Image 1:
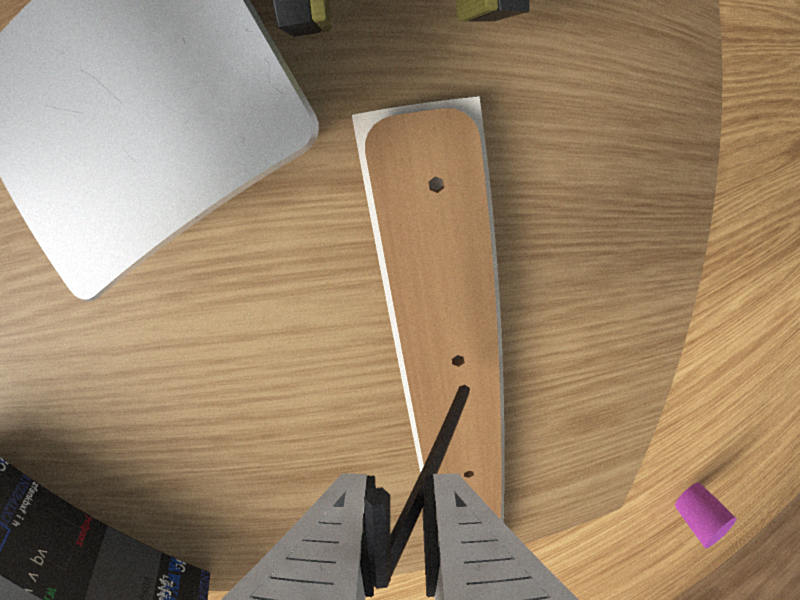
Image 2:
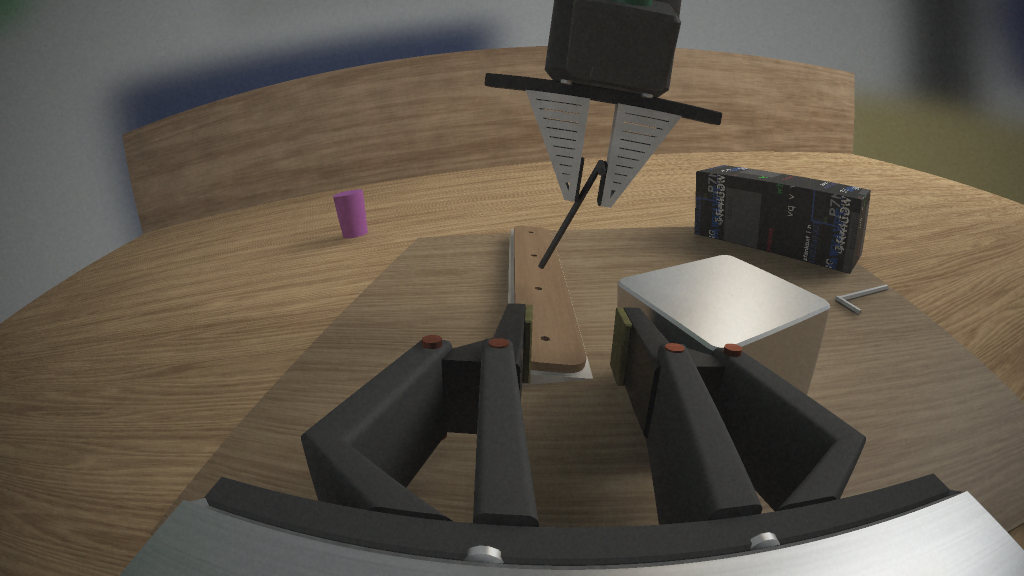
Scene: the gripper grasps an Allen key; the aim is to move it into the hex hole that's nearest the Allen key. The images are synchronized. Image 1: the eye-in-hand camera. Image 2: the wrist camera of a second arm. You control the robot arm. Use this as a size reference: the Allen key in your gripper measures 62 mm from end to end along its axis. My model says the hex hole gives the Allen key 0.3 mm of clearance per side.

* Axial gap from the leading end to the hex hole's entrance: 11 mm
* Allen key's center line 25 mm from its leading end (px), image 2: [564, 226]
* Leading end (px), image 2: [540, 267]
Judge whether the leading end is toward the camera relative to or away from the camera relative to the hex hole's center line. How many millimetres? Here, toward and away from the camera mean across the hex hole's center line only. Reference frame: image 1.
Away, 2 mm
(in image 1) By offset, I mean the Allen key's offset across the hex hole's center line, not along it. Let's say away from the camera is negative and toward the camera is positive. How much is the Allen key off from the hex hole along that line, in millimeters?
-2 mm
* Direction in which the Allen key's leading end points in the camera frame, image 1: [0.34, -0.34, 0.87]
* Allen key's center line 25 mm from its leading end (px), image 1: [440, 447]
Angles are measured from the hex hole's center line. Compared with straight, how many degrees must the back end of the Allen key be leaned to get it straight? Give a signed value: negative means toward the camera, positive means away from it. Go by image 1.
+9°
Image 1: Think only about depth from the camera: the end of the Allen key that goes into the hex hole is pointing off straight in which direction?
Away from the camera
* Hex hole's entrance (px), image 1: [458, 360]
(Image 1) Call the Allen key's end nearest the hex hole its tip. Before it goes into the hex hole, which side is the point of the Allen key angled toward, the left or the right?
It's angled toward the right.
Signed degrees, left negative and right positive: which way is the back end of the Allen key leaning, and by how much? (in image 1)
-18°
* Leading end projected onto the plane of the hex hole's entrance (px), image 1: [459, 367]
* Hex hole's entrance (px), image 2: [538, 288]
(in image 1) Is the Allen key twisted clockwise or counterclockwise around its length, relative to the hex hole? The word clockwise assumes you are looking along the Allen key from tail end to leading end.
Clockwise
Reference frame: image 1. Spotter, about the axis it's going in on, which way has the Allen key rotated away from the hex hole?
Clockwise
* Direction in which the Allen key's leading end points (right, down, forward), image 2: [-0.45, 0.78, 0.44]
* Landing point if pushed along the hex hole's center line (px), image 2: [537, 286]
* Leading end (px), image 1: [464, 389]
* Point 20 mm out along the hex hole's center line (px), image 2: [544, 251]
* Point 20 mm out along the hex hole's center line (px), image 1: [467, 404]
